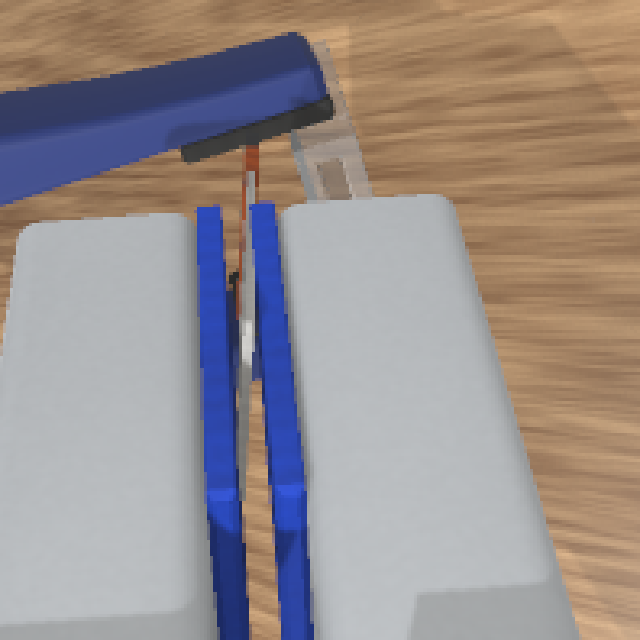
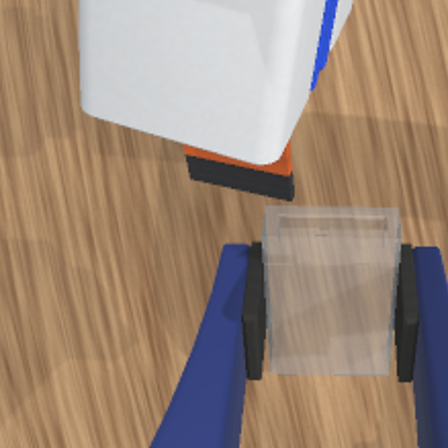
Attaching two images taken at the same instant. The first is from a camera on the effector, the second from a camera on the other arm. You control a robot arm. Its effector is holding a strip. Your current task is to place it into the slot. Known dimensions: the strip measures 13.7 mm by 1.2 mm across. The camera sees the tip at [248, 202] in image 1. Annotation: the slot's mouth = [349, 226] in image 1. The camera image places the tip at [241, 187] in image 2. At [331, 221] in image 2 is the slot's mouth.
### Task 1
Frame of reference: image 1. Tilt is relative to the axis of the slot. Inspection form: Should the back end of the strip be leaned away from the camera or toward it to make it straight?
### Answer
The back end should be leaned 3° away from the camera.
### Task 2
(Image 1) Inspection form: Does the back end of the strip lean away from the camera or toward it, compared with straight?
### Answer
The back end leans 3° toward the camera.
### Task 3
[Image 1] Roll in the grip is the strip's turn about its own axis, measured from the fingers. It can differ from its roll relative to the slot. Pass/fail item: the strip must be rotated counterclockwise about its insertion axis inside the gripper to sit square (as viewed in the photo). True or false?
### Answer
True
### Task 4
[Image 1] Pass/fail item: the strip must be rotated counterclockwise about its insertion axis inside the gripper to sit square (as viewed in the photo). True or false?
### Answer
True
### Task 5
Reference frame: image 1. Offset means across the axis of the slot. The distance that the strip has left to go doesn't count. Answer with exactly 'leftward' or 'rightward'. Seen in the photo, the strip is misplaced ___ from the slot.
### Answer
leftward
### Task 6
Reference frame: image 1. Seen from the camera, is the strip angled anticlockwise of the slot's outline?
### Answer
No
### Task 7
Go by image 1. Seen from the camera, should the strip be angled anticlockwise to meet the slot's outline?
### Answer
Yes
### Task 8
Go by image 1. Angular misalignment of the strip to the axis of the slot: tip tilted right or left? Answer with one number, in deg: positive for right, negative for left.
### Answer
3
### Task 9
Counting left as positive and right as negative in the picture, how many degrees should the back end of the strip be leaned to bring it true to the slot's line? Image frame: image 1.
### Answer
-3°
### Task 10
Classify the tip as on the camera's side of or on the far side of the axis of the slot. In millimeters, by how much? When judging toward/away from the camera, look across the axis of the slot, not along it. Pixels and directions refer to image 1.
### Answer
10.2 mm to the camera's side
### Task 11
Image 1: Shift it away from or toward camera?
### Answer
Away
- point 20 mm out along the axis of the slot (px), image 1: [374, 322]
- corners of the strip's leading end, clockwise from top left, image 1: [245, 131], [258, 132], [251, 271], [238, 271]
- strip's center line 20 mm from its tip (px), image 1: [246, 297]
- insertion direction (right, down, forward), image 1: [-0.06, -0.35, 0.93]
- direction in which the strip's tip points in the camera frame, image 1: [0.00, -0.32, 0.95]
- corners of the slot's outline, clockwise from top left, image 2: [278, 215], [384, 217], [385, 227], [278, 226]
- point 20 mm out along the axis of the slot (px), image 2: [333, 99]
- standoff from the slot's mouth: 12.3 mm
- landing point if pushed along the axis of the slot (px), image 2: [246, 260]
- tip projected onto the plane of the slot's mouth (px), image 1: [242, 151]
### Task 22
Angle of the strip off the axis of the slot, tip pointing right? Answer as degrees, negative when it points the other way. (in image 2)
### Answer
3
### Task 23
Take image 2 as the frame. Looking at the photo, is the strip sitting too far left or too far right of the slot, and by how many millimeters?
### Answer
Too far left, 11.6 mm
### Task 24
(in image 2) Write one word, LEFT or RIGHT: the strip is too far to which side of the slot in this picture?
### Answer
LEFT
